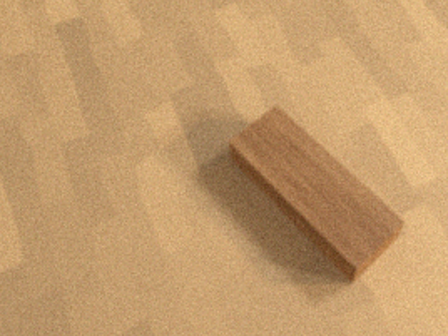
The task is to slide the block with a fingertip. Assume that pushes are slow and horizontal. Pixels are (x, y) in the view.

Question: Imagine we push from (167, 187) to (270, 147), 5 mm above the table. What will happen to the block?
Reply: It slides, and turns clockwise by about 30° (seen from above).

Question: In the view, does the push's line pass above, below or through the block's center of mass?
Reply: Above it

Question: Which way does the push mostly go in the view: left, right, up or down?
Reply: right
